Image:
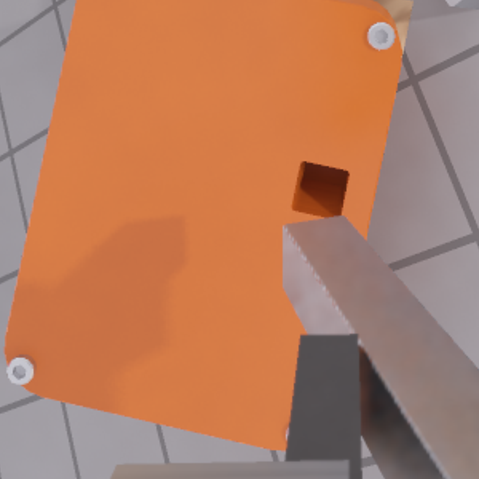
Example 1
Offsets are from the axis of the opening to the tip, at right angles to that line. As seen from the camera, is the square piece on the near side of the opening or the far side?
near

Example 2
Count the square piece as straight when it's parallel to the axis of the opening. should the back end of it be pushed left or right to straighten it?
left

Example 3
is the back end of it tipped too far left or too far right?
right

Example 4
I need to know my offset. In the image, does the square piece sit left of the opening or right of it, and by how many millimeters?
Right of it, 1.5 mm

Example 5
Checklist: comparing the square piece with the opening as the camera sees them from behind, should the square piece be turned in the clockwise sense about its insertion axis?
Yes

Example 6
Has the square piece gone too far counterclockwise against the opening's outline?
Yes
